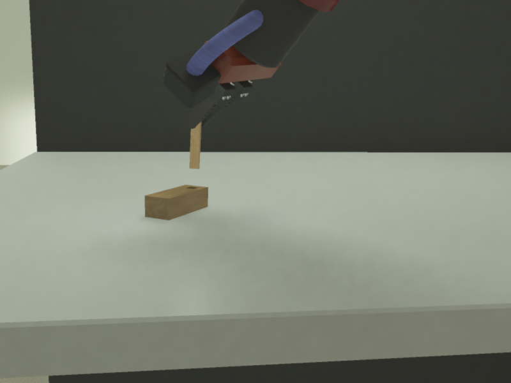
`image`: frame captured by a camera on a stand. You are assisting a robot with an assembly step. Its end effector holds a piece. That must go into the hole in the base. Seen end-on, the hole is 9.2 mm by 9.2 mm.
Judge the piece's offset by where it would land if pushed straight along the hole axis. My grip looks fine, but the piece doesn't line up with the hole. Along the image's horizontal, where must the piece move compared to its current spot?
To the left of it.
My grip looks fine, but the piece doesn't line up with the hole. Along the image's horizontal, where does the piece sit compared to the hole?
To the right of it.
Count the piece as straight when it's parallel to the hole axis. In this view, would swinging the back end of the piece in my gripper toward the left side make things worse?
No
